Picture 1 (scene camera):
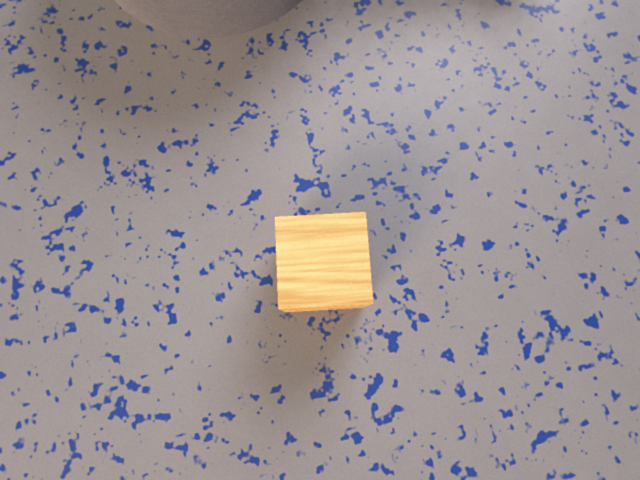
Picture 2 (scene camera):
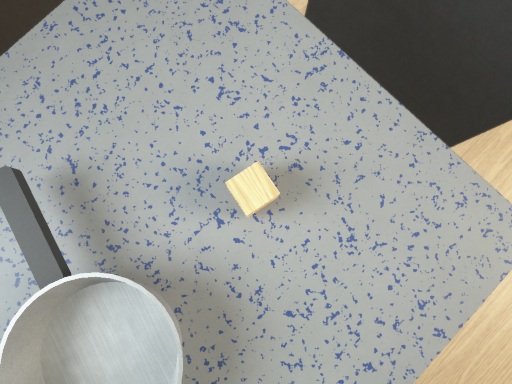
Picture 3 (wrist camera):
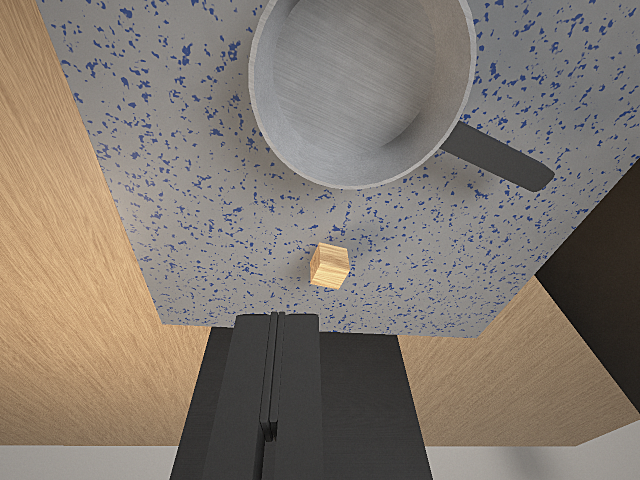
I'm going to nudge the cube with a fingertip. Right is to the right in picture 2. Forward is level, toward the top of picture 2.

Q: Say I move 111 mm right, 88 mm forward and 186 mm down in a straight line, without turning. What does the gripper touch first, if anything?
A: Nothing
